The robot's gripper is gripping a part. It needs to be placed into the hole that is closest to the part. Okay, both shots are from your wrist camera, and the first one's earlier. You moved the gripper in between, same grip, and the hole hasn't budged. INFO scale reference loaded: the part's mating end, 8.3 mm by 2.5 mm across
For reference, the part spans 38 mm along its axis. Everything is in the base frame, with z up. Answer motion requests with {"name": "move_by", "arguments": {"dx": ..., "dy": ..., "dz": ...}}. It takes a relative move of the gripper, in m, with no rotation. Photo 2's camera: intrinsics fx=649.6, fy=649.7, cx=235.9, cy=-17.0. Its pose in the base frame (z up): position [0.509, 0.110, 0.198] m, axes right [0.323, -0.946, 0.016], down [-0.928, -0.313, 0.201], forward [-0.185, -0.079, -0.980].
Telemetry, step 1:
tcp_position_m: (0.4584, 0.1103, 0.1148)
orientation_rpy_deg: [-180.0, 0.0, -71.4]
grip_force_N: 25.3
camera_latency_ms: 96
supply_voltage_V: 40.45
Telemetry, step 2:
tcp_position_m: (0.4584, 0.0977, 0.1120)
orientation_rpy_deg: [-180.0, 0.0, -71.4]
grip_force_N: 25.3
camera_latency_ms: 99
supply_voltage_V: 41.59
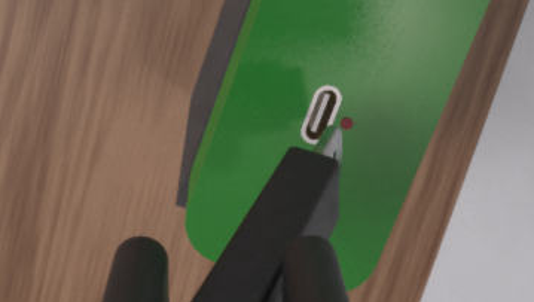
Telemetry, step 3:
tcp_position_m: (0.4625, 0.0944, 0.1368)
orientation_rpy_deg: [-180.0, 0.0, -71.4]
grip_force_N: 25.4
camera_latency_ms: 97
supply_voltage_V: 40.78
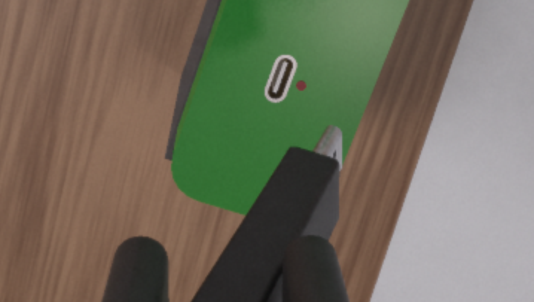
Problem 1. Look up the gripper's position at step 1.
(0.4584, 0.1103, 0.1148)
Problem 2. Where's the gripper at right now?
(0.4625, 0.0944, 0.1368)
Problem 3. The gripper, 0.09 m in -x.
{"name": "move_by", "arguments": {"dx": -0.0900, "dy": 0.0000, "dz": 0.0000}}
